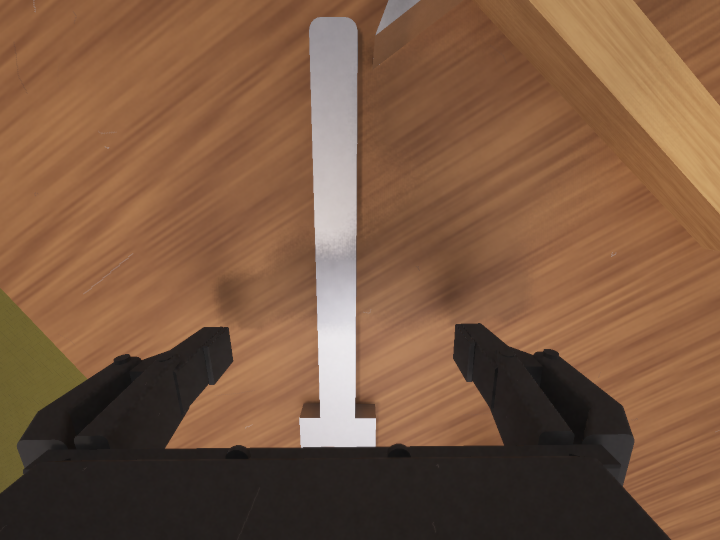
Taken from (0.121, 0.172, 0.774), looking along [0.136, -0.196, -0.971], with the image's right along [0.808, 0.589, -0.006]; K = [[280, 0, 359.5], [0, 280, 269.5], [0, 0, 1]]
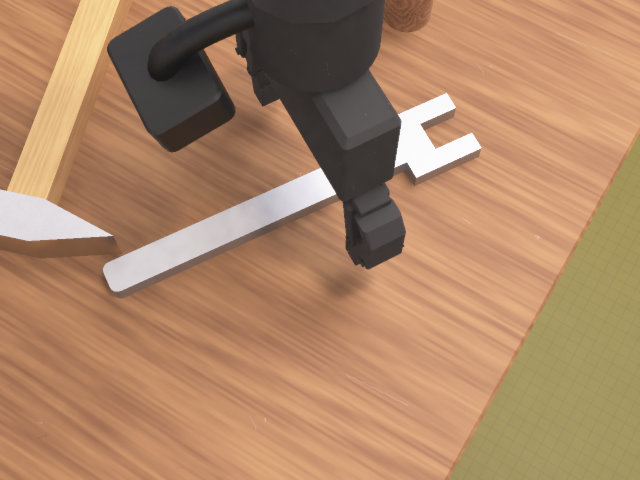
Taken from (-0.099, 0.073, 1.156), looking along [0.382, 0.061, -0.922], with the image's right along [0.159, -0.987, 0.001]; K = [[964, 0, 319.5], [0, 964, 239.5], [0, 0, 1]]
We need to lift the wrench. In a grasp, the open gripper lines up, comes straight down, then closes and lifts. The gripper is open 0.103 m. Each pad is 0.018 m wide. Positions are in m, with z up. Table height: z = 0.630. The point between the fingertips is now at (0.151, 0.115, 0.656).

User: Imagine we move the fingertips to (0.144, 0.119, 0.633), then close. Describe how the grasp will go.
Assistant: It's held firmly, and lifts cleanly.

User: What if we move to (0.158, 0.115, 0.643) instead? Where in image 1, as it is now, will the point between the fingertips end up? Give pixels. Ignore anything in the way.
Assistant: (354, 337)

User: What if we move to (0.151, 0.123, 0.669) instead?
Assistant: (351, 344)

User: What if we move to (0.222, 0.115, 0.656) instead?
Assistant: (458, 419)
